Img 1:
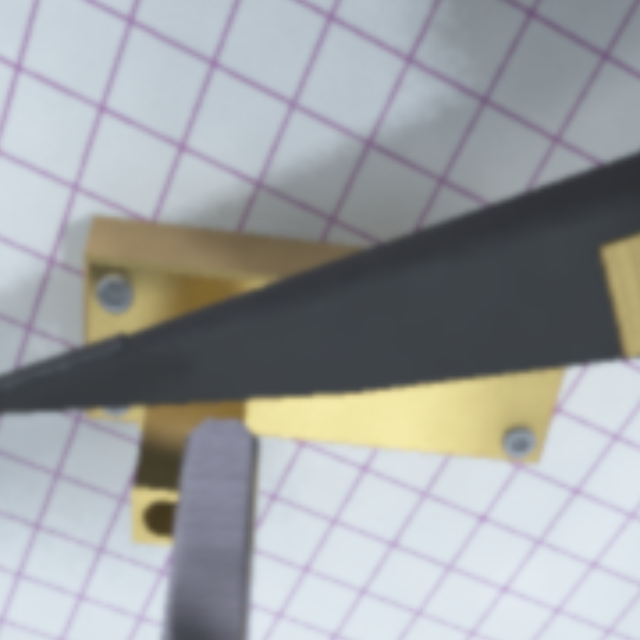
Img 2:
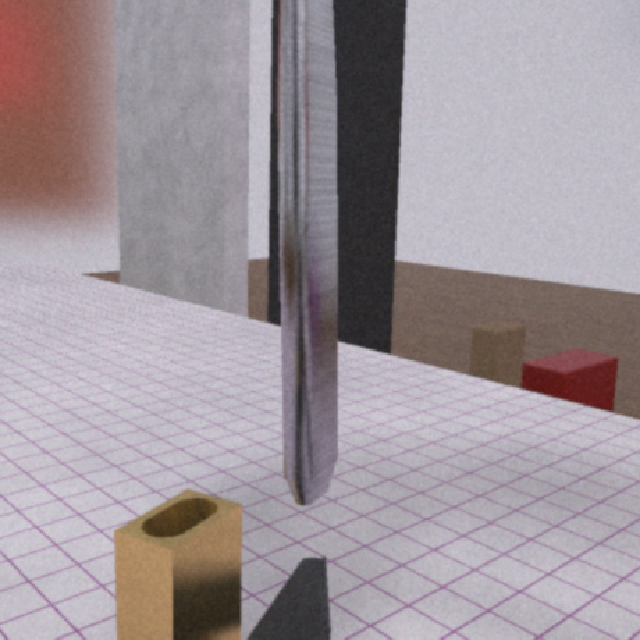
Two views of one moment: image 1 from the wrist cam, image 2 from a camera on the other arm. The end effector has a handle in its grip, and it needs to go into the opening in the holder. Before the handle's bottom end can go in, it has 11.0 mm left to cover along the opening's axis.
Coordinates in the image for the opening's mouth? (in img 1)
(185, 521)

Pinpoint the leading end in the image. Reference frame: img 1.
(224, 426)

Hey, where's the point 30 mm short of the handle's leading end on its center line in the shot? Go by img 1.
(211, 568)

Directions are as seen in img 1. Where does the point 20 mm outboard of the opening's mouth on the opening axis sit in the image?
(176, 601)

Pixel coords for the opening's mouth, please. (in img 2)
(180, 516)

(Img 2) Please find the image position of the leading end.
(311, 495)

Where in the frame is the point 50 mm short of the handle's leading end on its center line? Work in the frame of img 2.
(307, 61)

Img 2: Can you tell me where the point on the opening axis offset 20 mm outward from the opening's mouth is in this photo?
(179, 382)

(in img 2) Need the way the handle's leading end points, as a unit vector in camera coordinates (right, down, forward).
[0.02, 0.99, 0.15]

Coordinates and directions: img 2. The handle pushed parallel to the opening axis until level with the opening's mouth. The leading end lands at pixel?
(309, 580)

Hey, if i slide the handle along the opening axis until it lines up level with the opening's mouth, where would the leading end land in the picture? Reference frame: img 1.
(228, 385)

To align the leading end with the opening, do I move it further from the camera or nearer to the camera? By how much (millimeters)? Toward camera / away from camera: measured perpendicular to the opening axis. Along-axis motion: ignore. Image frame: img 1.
further, 24 mm

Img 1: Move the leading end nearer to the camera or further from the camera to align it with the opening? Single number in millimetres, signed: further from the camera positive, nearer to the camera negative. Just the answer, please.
24

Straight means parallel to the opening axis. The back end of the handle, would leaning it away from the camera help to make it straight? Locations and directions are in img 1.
No

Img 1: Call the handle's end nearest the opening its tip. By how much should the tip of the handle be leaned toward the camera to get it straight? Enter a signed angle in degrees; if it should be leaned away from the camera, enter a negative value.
-2.5°

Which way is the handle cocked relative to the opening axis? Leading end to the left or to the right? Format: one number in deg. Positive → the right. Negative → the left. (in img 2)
1.8
